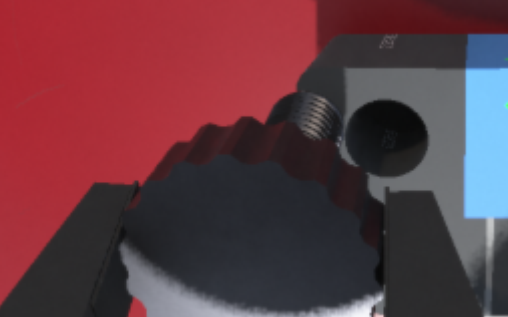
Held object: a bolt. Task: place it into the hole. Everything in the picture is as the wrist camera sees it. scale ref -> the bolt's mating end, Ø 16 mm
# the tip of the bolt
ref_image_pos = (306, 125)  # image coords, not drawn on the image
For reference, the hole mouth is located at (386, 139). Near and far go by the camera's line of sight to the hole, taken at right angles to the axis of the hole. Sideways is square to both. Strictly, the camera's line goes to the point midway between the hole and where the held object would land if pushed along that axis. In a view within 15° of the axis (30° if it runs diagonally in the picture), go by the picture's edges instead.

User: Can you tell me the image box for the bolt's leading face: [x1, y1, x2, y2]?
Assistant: [271, 92, 342, 157]
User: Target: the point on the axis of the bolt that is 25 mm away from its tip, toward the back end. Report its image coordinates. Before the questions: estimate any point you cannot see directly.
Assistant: (284, 181)
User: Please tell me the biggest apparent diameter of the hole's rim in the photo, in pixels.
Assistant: 84
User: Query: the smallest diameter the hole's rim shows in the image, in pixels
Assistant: 77
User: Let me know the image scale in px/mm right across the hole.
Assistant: 4.9
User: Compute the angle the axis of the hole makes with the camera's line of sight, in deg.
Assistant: 21
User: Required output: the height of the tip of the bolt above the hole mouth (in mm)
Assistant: 4
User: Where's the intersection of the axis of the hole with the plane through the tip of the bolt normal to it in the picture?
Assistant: (384, 145)
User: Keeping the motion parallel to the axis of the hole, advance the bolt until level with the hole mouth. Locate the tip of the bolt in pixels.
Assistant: (310, 119)
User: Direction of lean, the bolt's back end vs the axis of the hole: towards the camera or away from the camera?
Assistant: away
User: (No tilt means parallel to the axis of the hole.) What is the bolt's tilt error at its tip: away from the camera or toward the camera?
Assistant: The tip is off by 3° toward the camera.
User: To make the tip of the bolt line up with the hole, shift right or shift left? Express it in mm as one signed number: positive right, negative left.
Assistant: 16
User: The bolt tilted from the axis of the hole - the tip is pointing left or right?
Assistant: left
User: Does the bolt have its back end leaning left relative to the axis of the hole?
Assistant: no
